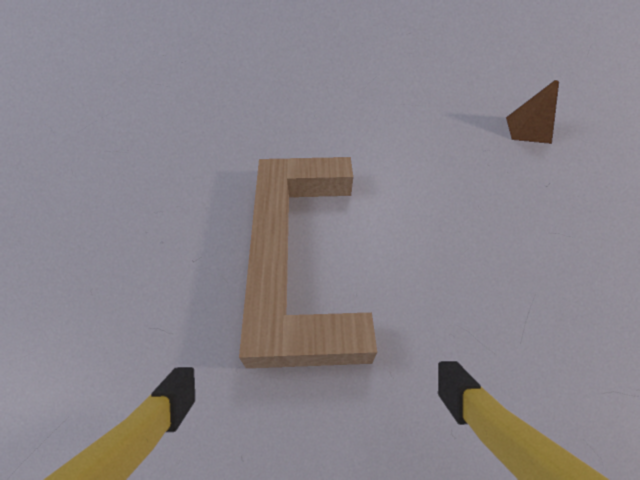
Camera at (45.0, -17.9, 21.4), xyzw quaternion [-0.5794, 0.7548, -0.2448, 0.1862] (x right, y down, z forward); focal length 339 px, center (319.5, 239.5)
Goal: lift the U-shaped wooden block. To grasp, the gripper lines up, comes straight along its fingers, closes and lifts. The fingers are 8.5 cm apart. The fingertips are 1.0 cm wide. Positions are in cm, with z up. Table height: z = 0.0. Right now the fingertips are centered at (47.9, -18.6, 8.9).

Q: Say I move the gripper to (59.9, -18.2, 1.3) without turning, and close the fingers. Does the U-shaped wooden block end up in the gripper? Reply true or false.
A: true

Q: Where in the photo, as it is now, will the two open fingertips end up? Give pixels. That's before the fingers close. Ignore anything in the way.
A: (212, 241) and (329, 239)

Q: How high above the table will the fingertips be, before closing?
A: 1.3 cm

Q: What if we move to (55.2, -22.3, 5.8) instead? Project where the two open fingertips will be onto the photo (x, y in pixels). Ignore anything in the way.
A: (272, 245) and (422, 243)

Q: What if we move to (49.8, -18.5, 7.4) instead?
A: (202, 344) and (406, 340)
